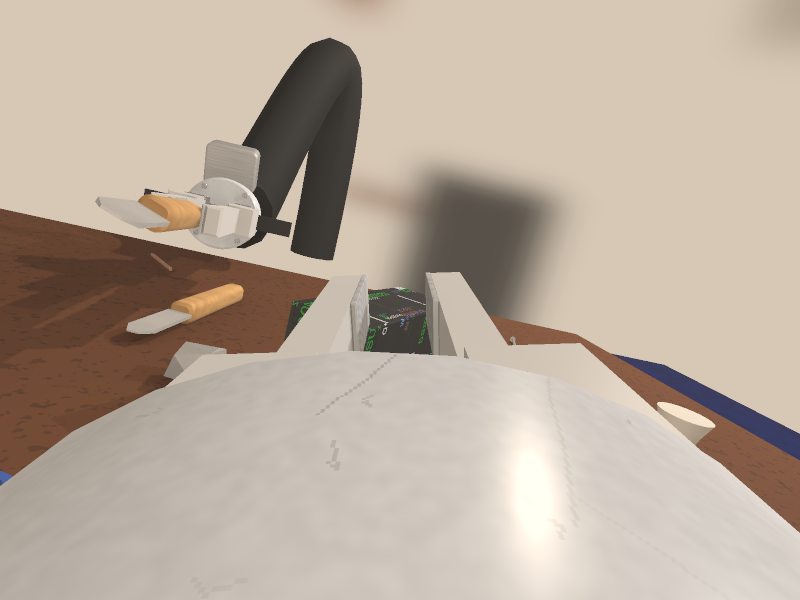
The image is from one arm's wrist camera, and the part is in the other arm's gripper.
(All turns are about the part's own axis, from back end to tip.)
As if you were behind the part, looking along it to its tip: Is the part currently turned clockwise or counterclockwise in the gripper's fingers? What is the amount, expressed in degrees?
22° counterclockwise
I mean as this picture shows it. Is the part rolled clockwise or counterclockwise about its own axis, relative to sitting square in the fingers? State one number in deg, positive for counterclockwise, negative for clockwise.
-22
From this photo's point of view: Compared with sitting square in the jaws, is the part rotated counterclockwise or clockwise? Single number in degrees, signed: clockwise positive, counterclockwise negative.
22
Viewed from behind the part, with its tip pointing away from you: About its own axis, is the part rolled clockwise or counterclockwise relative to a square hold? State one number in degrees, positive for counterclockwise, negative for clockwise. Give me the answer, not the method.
22
